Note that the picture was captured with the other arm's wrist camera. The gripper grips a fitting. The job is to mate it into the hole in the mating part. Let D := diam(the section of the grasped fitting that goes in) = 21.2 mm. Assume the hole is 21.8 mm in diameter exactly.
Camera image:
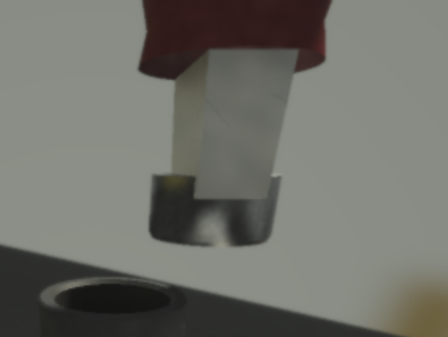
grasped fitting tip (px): (207, 237)
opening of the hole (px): (112, 294)
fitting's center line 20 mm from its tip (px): (222, 105)
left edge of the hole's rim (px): (55, 291)
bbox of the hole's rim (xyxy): [54, 280, 171, 312]
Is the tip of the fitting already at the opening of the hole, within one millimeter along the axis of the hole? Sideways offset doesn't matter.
no
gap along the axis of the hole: 10 mm
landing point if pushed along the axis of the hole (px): (201, 292)
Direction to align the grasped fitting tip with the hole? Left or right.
left
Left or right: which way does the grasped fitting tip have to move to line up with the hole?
left
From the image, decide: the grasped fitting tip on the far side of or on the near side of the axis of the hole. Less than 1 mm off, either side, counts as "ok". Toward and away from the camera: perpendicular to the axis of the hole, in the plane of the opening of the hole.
far side
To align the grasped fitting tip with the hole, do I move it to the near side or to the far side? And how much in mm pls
3 mm to the near side
